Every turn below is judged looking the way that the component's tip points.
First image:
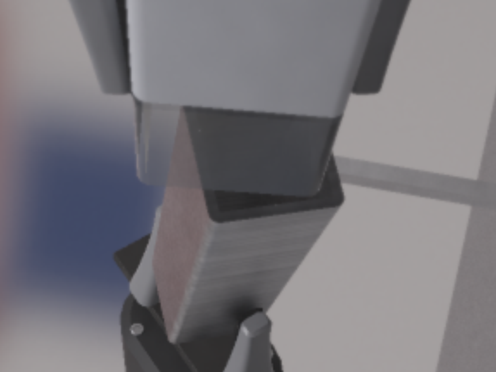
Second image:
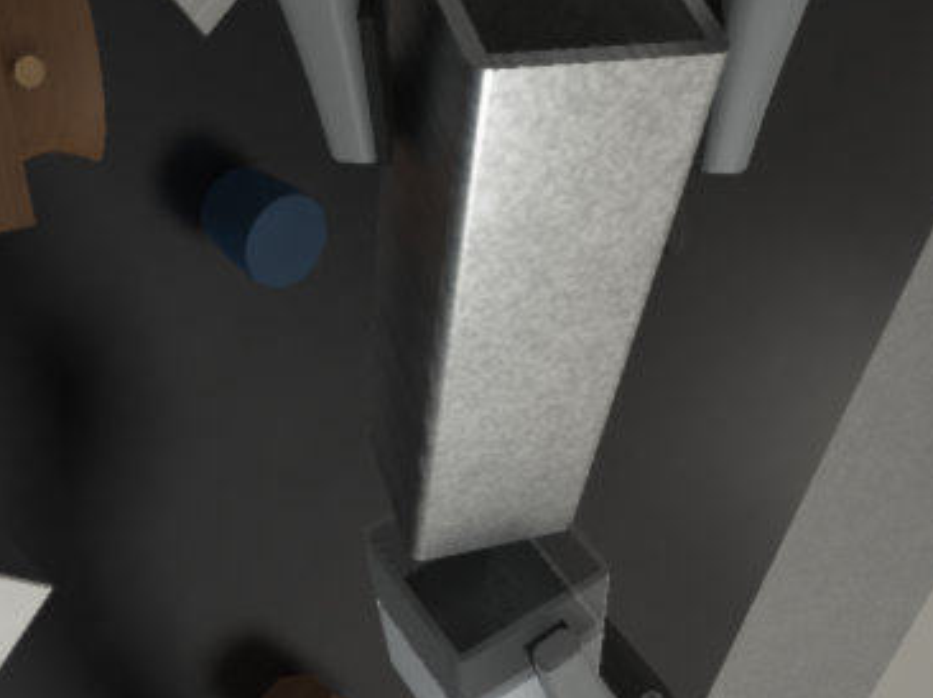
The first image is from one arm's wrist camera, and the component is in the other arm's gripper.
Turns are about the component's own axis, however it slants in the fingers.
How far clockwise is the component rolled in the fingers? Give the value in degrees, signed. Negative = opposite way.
-21
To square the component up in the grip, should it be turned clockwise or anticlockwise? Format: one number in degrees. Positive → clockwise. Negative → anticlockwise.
21
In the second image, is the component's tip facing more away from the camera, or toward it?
away
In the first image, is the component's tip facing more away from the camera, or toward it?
toward
